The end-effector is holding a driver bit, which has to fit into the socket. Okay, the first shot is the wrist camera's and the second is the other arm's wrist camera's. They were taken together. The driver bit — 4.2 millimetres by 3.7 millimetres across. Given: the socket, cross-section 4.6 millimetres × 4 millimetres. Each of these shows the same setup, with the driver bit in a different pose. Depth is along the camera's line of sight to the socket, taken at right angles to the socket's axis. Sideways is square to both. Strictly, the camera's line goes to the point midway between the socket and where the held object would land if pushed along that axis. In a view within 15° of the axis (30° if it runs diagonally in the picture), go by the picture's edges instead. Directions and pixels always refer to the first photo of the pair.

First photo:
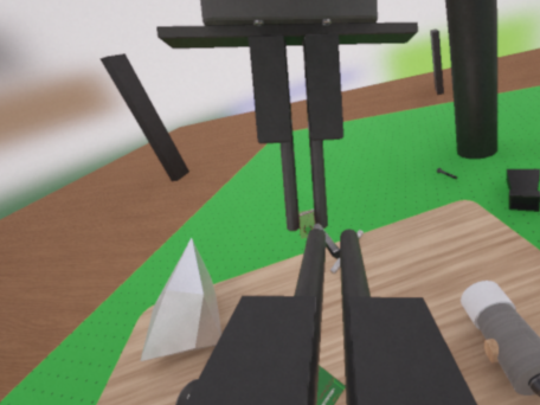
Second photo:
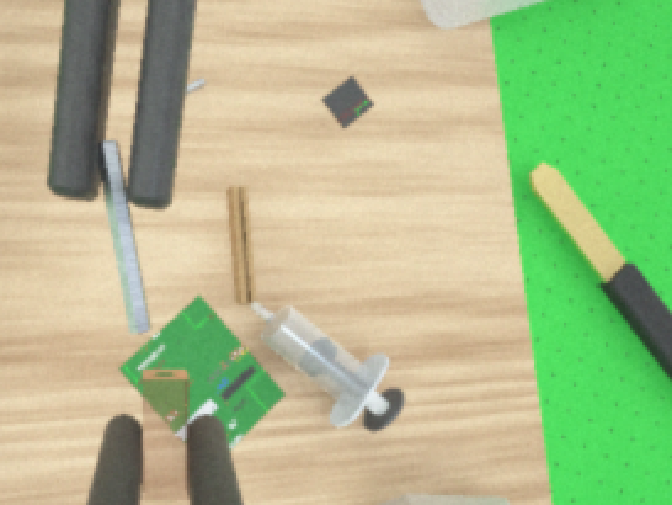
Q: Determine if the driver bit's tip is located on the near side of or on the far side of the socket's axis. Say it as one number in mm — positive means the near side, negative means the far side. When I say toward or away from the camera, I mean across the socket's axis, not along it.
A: 4.6
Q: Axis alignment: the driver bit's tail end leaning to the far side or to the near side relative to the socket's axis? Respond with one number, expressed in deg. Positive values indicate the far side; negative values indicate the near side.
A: 0
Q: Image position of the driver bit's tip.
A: (316,227)
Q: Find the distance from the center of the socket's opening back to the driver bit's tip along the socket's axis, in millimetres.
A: 9.2 mm

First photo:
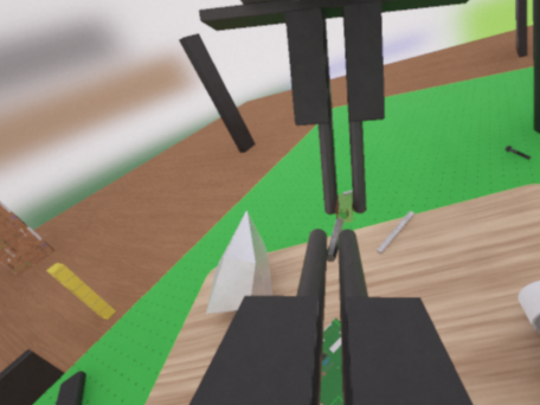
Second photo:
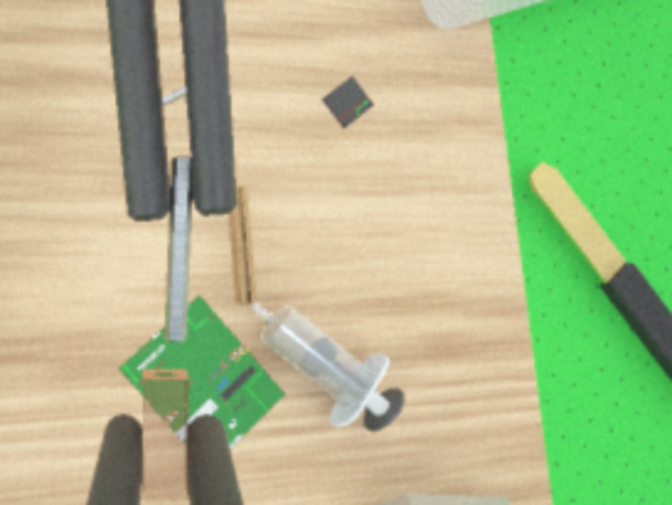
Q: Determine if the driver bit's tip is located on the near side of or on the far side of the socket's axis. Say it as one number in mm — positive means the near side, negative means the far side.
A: -0.5
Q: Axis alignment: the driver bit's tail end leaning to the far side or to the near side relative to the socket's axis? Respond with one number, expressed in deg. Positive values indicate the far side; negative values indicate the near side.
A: 1
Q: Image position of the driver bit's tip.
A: (339,221)
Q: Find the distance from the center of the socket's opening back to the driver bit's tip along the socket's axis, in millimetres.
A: 6.7 mm

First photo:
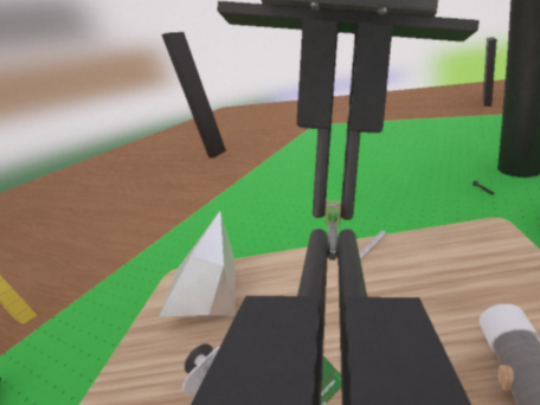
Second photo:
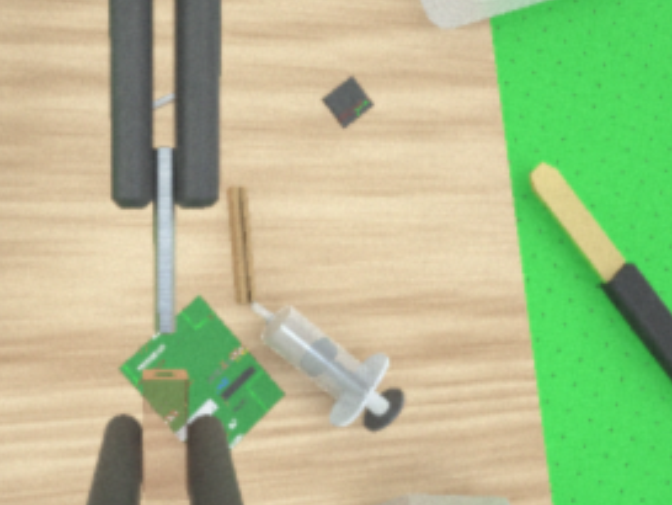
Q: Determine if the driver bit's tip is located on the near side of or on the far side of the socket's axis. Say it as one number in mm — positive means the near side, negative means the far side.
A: 0.2
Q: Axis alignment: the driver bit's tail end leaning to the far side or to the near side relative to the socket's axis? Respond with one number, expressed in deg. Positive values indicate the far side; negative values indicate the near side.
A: 0
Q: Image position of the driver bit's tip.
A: (332,224)
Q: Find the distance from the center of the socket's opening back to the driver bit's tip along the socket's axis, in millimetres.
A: 8.3 mm

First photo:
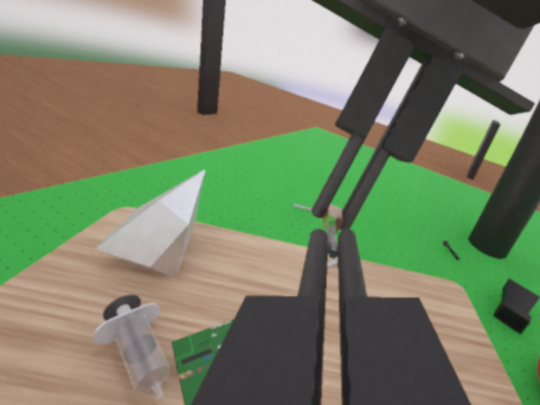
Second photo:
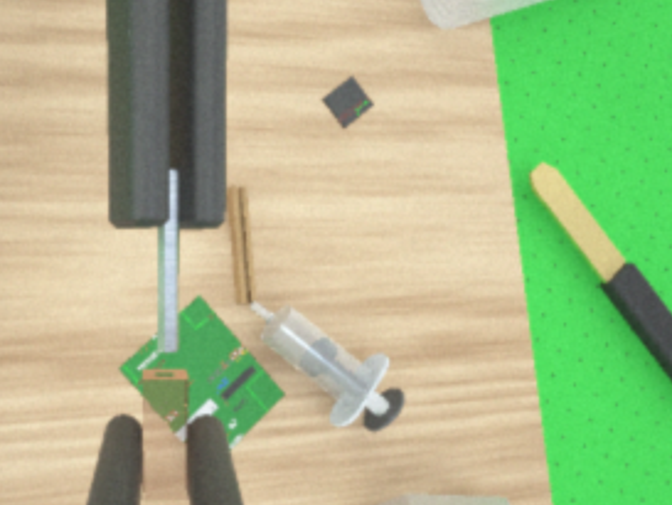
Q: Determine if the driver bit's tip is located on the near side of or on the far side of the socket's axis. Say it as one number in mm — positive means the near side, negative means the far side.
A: -0.5
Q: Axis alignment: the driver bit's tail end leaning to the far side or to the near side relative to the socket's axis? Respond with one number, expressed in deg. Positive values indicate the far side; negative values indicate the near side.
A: -3
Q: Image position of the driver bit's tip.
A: (330,228)
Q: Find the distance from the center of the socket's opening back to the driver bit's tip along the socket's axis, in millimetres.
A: 4.5 mm

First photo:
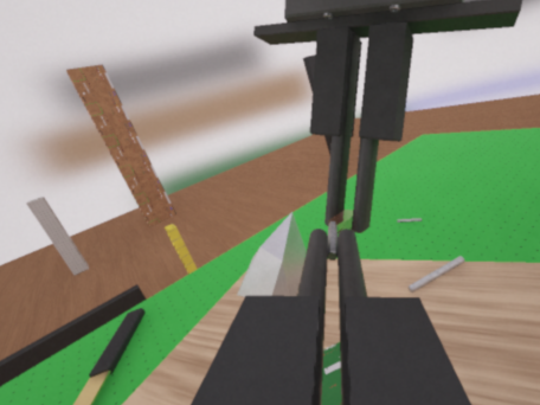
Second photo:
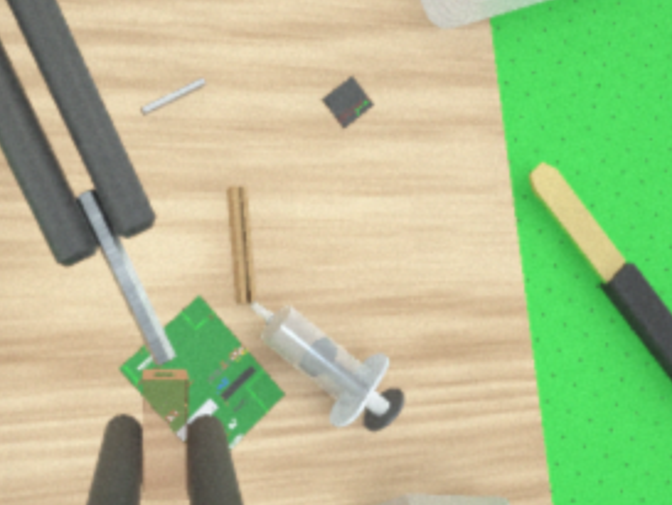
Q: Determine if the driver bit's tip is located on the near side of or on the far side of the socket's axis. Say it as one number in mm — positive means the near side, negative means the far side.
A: 2.3
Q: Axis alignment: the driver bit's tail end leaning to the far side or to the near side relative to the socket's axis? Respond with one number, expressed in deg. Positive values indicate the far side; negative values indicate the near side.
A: -18
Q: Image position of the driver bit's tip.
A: (332,224)
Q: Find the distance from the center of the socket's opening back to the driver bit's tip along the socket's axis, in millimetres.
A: 3.4 mm

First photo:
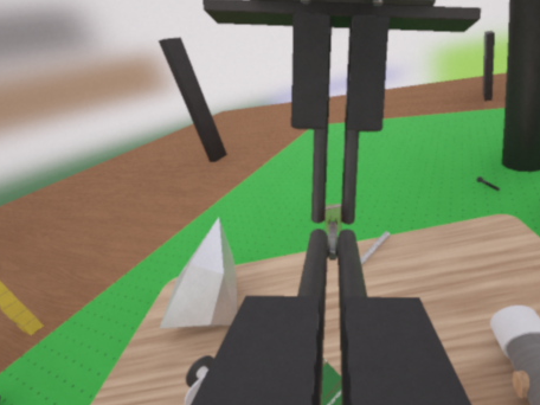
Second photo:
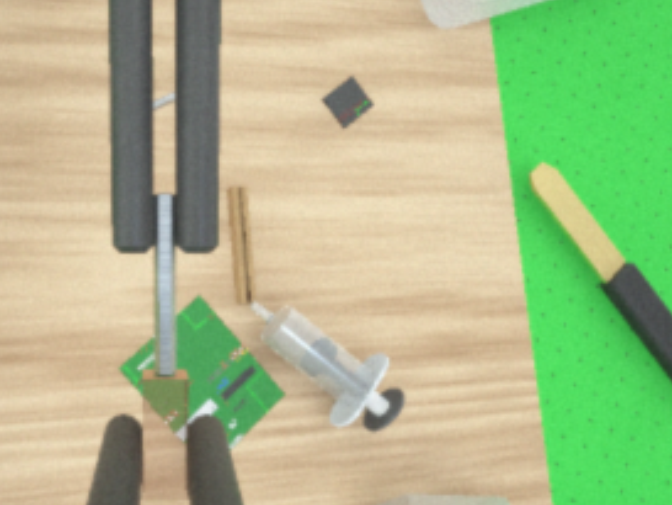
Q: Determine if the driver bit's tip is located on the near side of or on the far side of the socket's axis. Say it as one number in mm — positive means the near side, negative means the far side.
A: 0.0
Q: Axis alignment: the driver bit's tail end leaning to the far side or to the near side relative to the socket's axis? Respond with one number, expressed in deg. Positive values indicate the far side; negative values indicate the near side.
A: 0
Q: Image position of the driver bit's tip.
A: (332,224)
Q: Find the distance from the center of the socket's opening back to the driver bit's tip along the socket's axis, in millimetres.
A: 0.2 mm
